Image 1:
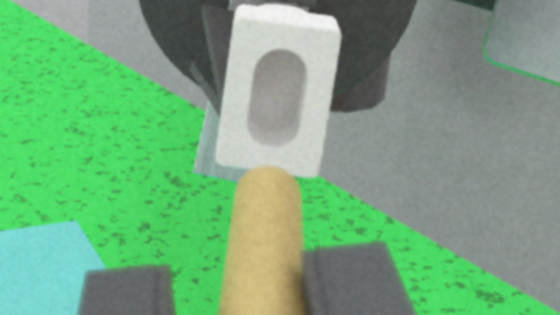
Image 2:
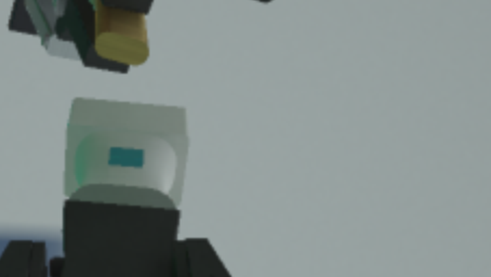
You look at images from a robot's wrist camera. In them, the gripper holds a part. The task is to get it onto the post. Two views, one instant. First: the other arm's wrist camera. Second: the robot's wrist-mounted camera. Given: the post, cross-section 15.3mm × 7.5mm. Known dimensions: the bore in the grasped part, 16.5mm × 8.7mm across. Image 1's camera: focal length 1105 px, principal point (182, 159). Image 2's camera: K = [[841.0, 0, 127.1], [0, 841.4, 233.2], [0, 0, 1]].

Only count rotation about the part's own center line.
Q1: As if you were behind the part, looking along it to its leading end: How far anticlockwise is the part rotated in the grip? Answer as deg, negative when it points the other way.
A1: -5
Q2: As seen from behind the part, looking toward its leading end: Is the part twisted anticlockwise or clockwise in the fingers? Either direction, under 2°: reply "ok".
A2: clockwise
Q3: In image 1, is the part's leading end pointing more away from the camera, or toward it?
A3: toward
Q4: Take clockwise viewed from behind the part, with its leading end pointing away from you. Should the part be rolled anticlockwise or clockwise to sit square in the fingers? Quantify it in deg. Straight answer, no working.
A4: anticlockwise, 5°
